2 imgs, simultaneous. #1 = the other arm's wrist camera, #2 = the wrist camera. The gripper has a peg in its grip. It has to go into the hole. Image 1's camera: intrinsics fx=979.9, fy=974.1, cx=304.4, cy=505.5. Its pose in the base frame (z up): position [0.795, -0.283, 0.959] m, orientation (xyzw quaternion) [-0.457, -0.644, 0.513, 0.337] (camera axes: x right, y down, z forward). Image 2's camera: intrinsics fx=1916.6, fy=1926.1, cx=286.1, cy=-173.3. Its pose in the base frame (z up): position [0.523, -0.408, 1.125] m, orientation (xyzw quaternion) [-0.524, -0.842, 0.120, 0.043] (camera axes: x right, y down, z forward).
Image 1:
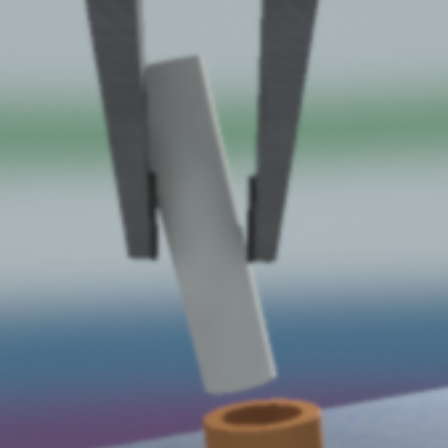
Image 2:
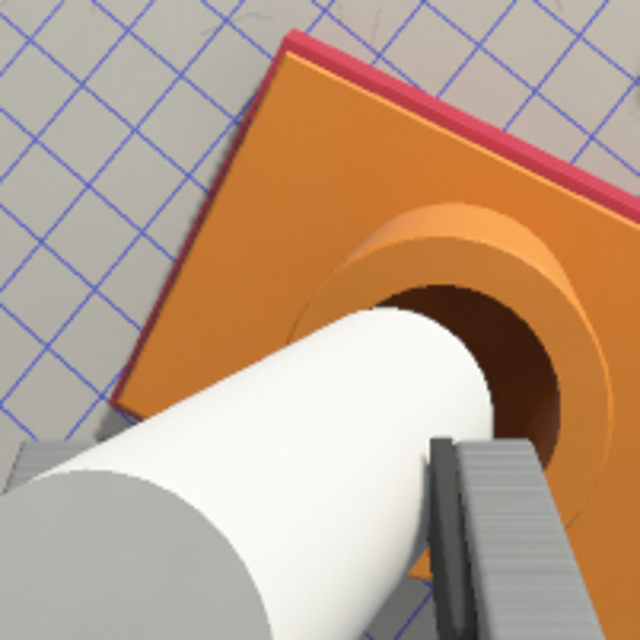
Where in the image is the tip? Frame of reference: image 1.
(240, 381)
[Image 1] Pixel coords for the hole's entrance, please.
(261, 414)
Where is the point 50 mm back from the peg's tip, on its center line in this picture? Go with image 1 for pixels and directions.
(198, 210)
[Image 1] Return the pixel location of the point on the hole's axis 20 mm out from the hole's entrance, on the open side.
(255, 348)
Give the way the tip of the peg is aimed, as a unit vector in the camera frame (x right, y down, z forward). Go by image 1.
[0.21, 0.91, 0.36]
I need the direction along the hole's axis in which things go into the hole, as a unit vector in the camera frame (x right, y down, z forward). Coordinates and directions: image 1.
[0.07, 0.93, 0.35]
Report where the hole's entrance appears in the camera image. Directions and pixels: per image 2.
(442, 405)
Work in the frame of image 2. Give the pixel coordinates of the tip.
(387, 417)
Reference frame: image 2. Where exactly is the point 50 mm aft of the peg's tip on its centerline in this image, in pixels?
(262, 523)
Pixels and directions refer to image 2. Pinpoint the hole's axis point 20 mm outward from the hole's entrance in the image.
(437, 436)
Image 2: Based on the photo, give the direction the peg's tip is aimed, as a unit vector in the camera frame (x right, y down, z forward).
[0.24, 0.14, 0.96]
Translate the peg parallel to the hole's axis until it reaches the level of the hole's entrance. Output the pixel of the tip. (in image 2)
(392, 402)
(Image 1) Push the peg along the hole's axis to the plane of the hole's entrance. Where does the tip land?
(244, 415)
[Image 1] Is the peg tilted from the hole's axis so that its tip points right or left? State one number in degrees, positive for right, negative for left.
+8
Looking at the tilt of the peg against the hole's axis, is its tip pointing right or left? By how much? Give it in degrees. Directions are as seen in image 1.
Right, 8 degrees
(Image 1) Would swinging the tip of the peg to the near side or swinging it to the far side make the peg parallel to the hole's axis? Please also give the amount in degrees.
Near side, 1 degree
